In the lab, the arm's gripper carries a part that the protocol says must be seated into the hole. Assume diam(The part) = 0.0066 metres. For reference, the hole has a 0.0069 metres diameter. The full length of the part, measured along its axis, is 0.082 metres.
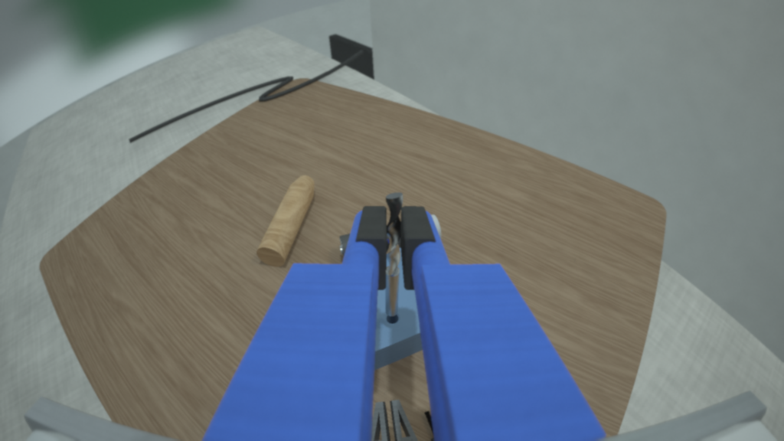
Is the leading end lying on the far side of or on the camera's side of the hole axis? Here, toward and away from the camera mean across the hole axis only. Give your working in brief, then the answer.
Leading end at (391, 311), hole at (392, 317)
Gap along the axis ≈ 13.3 mm
Pushed straight in, it lands at (392, 323)
Its miss has a component of 5.7 px towards the camera
Scale that way ≈ 1.54 px/mm
Offset = 5.7 / 1.54 = 3.7 mm
Answer: camera's side
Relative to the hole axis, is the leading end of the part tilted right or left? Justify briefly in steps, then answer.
Leading end at (391, 311)
50 mm back along its center line: (392, 251)
If it were straight, that would be at (387, 251)
The difference has a component of 5.4 px right
At about 2.34 px/mm, that's 5.4 / 2.34 = 2.3 mm
Its back end leans asin(2.3 / 50) = 3° that way, so its leading end points left
Answer: left
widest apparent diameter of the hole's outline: 12 px
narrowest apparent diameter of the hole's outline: 10 px
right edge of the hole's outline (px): (398, 317)
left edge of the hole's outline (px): (386, 318)
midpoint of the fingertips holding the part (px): (393, 227)
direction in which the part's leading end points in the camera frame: [-0.01, 0.71, 0.71]
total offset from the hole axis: 3.7 mm
